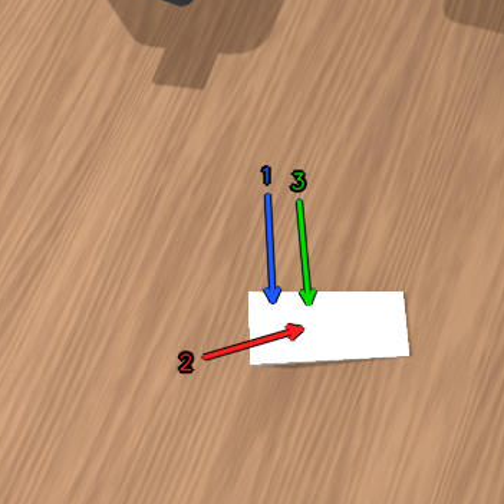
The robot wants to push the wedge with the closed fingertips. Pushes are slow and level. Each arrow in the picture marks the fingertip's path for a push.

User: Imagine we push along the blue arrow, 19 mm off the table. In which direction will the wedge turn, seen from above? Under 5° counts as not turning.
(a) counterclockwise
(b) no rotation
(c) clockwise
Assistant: a

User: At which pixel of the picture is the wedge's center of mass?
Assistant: [311, 328]

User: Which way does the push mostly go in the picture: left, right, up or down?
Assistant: down

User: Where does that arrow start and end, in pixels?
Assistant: From [267, 195] to [272, 300]
